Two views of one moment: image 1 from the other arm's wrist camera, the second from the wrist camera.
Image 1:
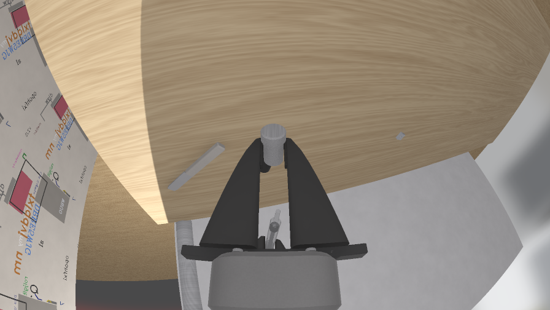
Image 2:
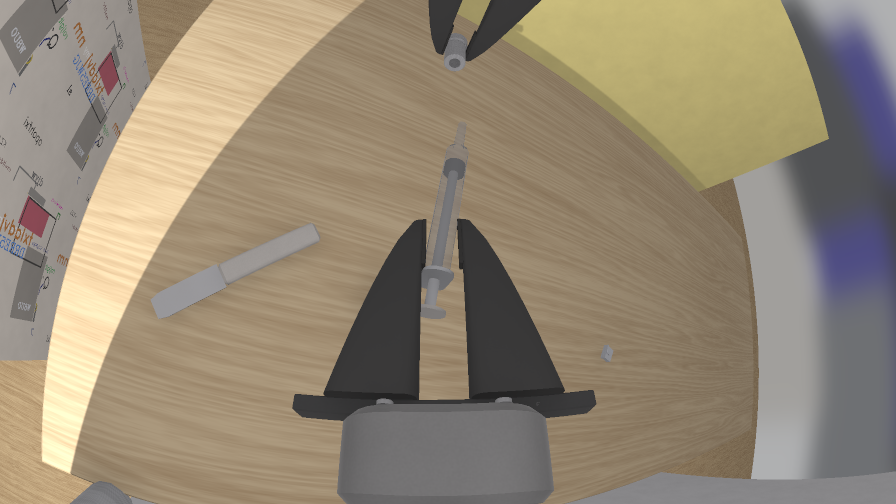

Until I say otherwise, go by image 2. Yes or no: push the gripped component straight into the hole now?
No. Swing the gripped component's rear end 6 deg right and 2 deg away from the camera, pivoting on its leading end. Shift the gripped component 5.8 mm left and 4.0 mm away from the camera. Then push it straight in.
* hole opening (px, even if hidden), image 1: (273, 159)
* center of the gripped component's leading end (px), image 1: (278, 210)
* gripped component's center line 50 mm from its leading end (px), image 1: (272, 233)
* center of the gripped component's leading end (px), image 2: (462, 124)
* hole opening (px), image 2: (454, 63)
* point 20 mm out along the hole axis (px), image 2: (454, 79)
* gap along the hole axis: 67.4 mm
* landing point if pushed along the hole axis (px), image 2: (463, 58)
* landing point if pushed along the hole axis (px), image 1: (279, 164)
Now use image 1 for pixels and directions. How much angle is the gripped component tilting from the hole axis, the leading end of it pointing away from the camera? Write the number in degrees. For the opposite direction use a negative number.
1
